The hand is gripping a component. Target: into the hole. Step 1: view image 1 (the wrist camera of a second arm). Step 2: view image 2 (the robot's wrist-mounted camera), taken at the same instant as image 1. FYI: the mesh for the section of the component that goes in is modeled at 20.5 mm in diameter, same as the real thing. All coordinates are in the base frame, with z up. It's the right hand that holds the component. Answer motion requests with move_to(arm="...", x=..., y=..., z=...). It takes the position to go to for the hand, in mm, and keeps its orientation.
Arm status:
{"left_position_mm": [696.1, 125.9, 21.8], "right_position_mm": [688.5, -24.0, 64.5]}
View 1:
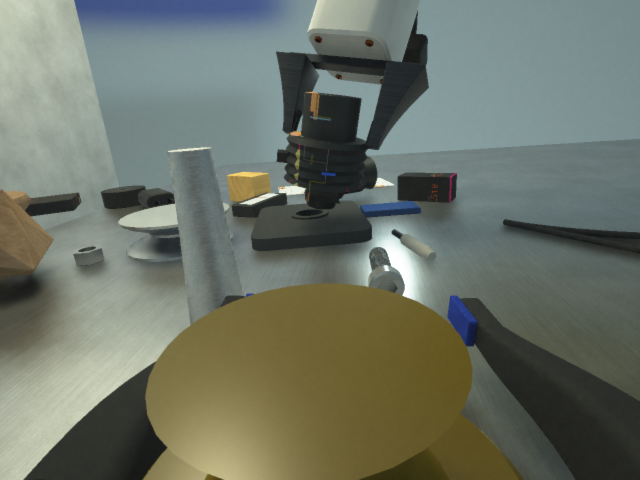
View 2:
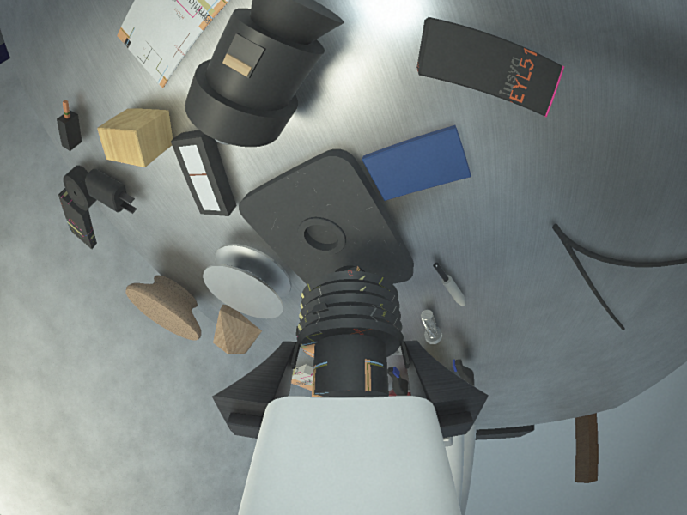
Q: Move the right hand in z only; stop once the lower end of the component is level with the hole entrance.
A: move_to(arm="right", x=688.5, y=-24.0, z=53.7)
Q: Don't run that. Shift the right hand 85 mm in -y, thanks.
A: move_to(arm="right", x=688.5, y=-109.0, z=64.5)
